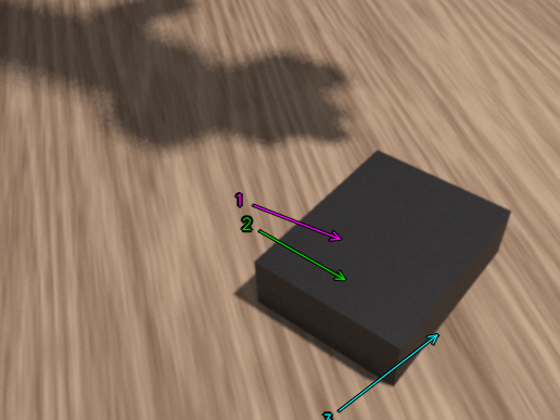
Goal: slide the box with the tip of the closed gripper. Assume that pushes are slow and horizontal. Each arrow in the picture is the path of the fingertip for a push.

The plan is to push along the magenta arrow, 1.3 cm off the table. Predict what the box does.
It slides along with almost no turn.

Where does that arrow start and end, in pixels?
From (253, 205) to (339, 238)
